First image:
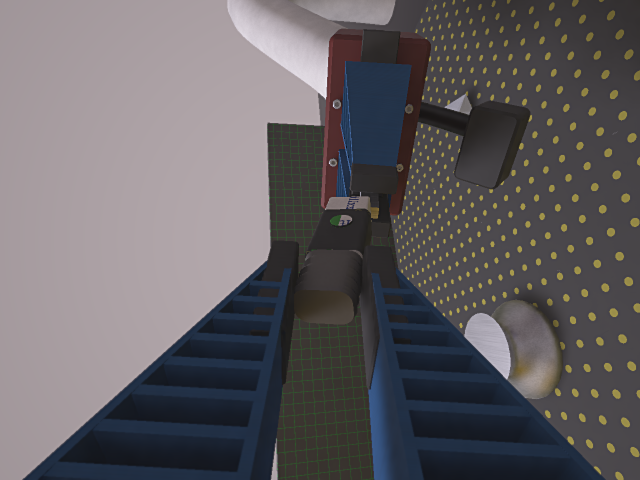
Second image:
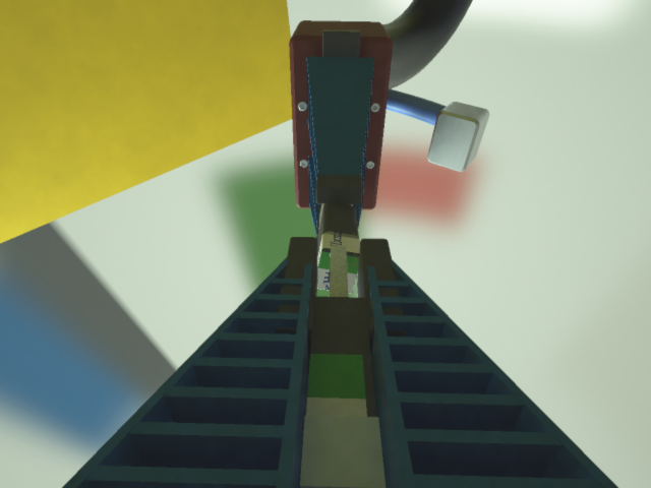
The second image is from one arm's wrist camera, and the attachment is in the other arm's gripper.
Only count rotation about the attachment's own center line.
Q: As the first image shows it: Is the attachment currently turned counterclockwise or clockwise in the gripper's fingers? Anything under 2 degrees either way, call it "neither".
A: Counterclockwise
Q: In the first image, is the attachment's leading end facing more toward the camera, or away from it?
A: Away
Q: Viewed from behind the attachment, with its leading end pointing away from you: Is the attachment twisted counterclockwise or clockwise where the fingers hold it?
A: Counterclockwise
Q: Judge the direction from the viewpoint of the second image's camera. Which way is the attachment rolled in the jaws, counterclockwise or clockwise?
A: Clockwise
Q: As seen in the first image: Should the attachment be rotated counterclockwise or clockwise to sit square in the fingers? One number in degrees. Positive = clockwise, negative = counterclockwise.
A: 10
